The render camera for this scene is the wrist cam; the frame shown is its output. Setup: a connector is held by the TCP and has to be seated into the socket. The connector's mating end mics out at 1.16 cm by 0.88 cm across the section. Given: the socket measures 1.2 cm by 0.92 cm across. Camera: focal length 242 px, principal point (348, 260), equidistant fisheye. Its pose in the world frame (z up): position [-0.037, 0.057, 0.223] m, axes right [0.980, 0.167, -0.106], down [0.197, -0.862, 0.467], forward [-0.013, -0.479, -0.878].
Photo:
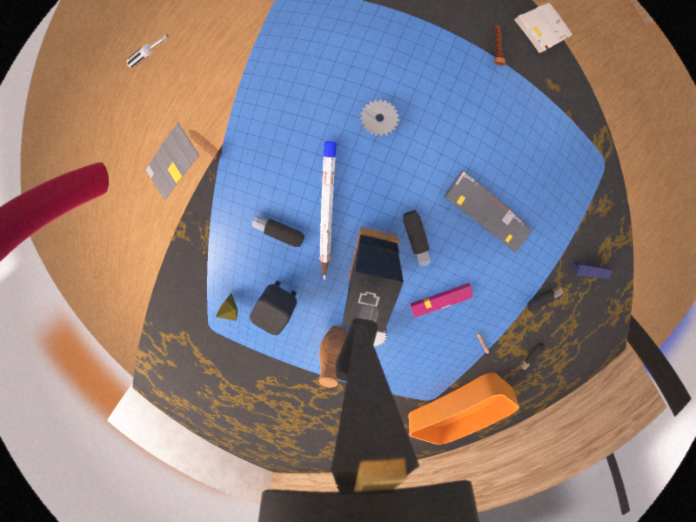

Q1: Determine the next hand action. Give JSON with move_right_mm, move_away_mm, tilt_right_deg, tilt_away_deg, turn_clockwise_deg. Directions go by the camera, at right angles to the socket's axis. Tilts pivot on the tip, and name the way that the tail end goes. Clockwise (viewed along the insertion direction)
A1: {"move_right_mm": -1.0, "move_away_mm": -0.2, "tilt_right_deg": 10, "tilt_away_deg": -2, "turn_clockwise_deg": 11}

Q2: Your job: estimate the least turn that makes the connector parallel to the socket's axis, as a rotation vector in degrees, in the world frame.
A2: [-3, 9, 0]

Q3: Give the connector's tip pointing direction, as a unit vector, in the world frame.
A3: [0.16, 0.06, -0.99]
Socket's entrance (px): (368, 300)
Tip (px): (369, 310)
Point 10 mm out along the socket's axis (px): (368, 308)
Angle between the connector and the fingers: 16 degrees
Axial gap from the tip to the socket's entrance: 11 mm
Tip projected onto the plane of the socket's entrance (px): (370, 300)
